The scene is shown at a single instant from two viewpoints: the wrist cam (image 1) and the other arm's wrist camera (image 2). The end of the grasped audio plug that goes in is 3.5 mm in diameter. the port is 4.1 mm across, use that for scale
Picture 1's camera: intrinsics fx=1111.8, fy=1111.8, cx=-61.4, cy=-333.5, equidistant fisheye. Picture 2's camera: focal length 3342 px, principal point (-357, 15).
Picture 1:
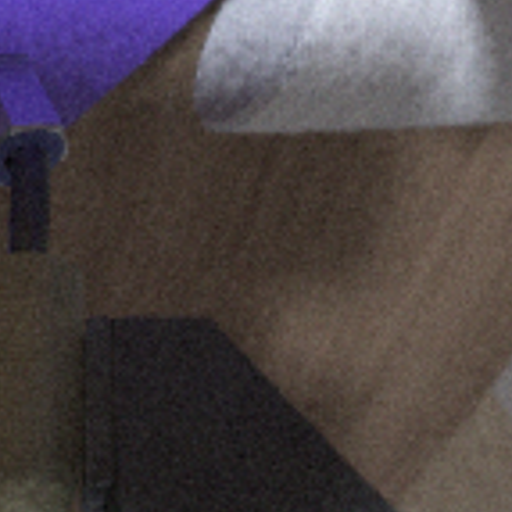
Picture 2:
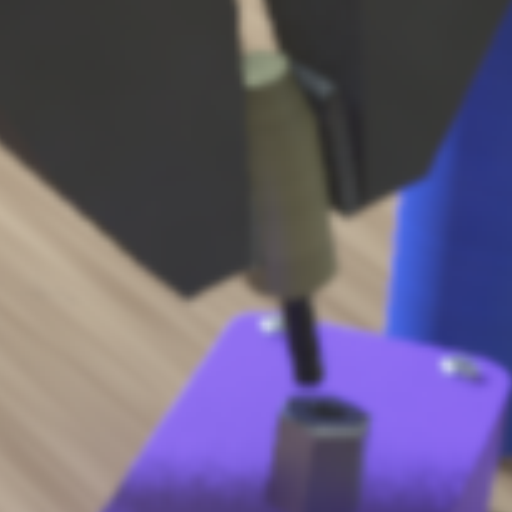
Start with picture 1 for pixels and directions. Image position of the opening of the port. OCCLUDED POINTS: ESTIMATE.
(24, 158)
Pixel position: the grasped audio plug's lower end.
(31, 152)
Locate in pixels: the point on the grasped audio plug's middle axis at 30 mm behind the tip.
(20, 451)
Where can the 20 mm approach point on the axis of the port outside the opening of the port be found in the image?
(102, 325)
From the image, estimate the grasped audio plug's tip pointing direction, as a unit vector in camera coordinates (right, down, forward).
[0.08, -0.47, 0.88]
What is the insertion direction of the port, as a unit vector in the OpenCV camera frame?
[-0.28, -0.41, 0.87]
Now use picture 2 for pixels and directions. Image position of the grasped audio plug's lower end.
(310, 382)
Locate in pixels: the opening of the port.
(325, 411)
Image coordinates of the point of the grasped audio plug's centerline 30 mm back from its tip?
(266, 136)
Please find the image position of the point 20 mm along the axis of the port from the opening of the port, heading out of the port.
(353, 227)
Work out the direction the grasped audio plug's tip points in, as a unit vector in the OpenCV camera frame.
[0.24, 0.85, 0.48]
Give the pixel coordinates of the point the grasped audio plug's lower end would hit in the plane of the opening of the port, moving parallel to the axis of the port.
(308, 398)
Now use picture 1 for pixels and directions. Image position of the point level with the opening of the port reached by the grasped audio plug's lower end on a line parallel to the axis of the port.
(24, 138)
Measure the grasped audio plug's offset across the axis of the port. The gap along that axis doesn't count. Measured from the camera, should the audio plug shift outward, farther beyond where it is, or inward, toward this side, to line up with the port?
Outward
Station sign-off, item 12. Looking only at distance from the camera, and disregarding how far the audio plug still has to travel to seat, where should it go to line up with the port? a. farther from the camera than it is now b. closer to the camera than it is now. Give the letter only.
a
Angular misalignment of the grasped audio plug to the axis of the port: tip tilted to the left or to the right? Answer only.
Right
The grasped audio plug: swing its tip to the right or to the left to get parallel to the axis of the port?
Left
